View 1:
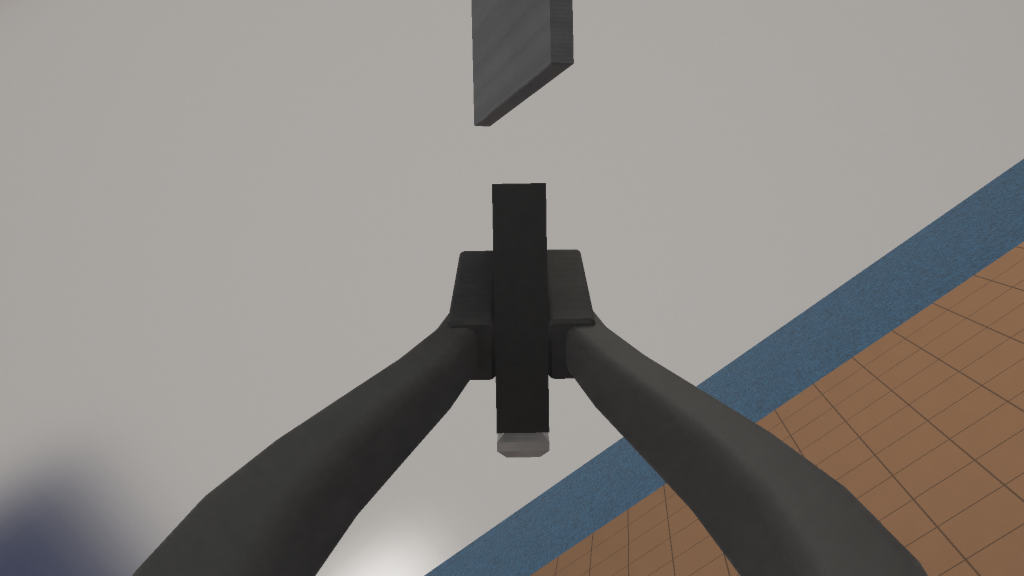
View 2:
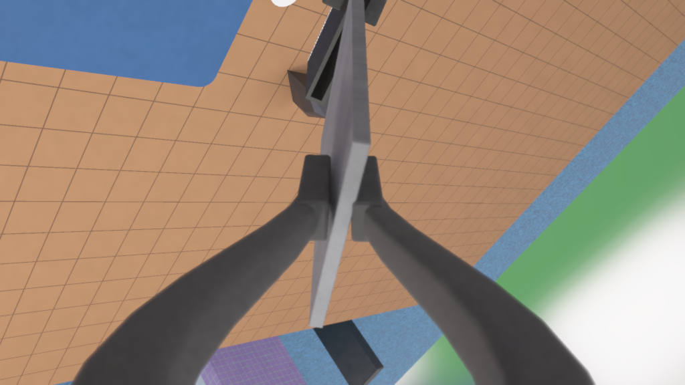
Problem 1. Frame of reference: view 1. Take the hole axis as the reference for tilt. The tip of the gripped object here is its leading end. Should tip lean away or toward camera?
away

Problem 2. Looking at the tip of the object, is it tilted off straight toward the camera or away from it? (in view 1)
Toward

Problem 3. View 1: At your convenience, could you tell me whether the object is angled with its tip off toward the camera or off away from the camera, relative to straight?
Toward

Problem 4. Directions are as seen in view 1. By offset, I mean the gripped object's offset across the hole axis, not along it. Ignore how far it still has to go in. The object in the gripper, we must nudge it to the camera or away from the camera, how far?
To the camera, 8.5 mm.

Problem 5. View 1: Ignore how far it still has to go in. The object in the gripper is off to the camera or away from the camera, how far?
Away from the camera, 8.5 mm.
